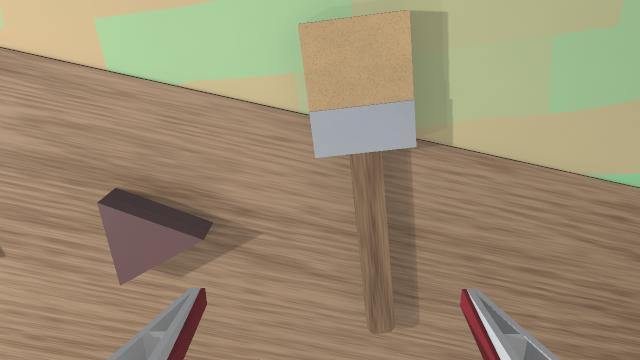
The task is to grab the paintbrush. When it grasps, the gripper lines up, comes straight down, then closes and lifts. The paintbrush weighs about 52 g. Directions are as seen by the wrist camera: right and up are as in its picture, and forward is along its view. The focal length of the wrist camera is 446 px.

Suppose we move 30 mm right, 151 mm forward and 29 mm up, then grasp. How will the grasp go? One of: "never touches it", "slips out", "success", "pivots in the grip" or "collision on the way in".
success

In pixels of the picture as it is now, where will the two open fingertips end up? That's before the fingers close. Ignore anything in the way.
(325, 176) and (430, 176)

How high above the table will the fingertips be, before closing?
9 mm

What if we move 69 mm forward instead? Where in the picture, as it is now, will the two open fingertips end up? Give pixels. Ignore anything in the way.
(251, 250) and (404, 250)

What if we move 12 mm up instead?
(206, 243) and (460, 244)

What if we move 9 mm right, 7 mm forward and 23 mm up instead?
(248, 197) and (487, 197)
